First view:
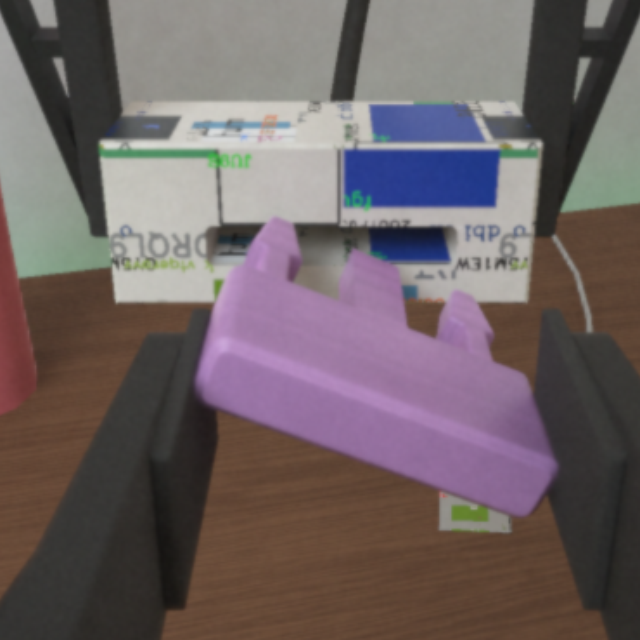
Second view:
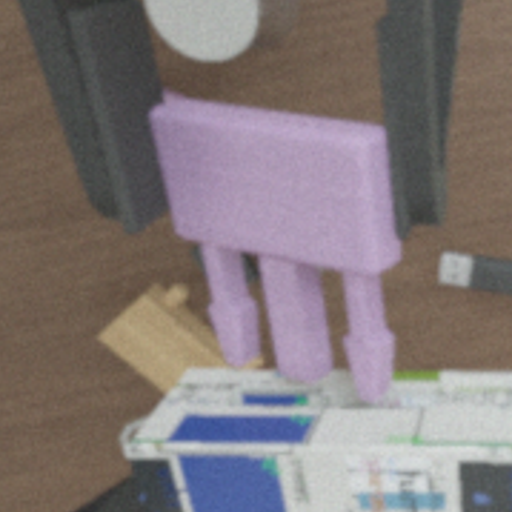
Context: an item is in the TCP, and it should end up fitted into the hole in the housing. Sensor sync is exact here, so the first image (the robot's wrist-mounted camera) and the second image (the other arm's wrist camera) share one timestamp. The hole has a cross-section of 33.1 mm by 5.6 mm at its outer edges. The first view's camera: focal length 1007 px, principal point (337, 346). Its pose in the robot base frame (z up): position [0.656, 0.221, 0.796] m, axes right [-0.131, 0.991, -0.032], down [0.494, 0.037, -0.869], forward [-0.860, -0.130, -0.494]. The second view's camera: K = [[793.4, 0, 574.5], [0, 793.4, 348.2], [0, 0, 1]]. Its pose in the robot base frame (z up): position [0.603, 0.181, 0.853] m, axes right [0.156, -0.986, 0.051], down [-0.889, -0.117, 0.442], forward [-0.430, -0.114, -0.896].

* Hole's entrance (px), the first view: (331, 246)
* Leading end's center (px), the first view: (368, 272)
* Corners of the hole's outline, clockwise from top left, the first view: (204, 225), (458, 225), (455, 266), (207, 266)
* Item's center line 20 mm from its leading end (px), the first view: (373, 340)
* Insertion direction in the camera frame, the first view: [0.00, -0.45, 0.89]
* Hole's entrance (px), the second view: (335, 396)
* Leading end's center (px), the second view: (307, 374)
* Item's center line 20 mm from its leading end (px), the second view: (288, 259)
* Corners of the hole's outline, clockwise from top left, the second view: (236, 385), (442, 388), (437, 407), (223, 405)
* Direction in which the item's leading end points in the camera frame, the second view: [-0.03, 0.87, 0.49]
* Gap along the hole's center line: 2.4 mm
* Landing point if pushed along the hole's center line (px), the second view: (309, 387)
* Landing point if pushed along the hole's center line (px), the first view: (367, 265)
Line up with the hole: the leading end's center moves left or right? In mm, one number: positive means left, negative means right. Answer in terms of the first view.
4.7
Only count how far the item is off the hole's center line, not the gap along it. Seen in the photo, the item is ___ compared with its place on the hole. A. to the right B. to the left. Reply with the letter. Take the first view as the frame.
A
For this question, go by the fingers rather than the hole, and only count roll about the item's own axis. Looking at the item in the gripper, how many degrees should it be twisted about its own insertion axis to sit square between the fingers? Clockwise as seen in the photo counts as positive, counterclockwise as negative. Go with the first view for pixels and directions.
-23°
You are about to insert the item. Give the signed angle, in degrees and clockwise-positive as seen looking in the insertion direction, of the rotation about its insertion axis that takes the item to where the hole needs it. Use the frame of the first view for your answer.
-23°
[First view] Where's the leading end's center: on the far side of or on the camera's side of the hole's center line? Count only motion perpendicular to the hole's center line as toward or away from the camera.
Far side
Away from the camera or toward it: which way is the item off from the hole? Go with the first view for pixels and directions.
away
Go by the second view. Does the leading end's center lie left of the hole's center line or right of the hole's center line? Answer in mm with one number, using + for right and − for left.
-3.7
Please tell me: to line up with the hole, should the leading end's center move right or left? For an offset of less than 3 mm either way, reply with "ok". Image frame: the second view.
Right
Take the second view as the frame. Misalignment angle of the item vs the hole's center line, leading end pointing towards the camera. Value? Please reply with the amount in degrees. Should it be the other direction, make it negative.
0
